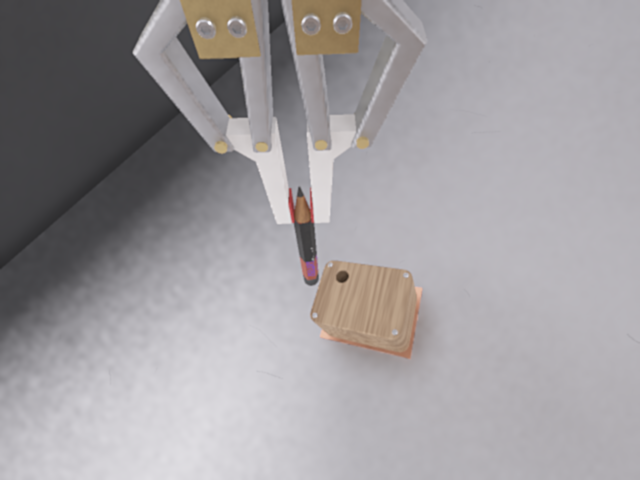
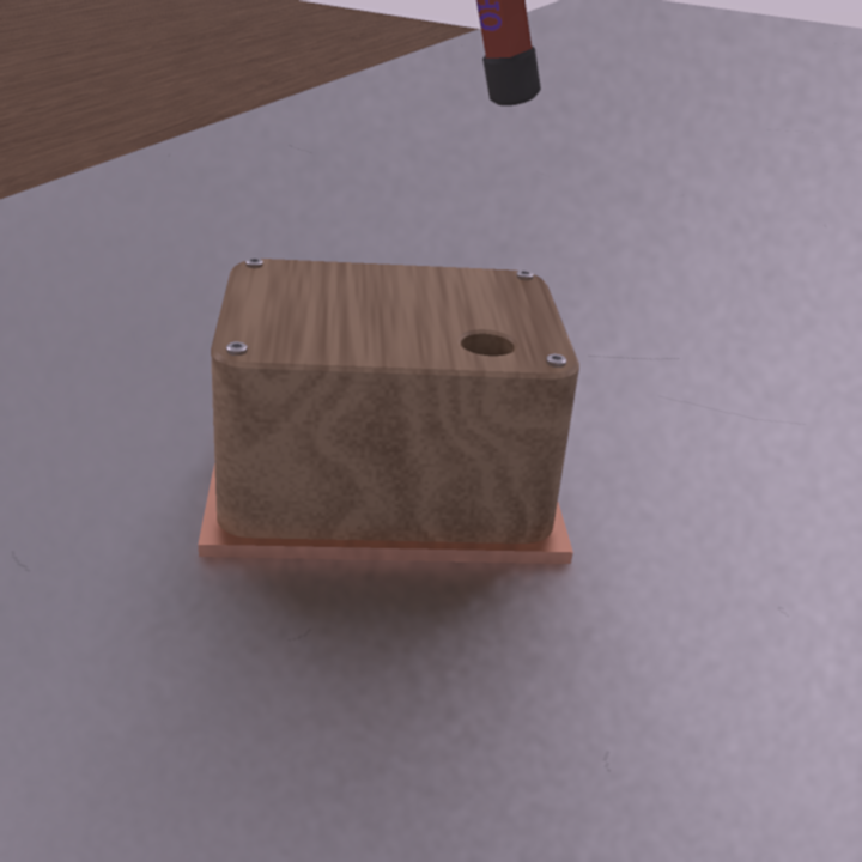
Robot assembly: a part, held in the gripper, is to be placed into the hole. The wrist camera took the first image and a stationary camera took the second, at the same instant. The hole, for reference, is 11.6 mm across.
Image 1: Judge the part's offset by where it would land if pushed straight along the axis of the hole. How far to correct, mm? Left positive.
-11 mm

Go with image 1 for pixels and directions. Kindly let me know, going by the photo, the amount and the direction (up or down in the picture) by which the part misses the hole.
Down, 21 mm

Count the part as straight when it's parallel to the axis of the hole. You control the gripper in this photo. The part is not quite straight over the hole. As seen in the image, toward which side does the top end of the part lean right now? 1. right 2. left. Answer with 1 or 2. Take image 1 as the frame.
1
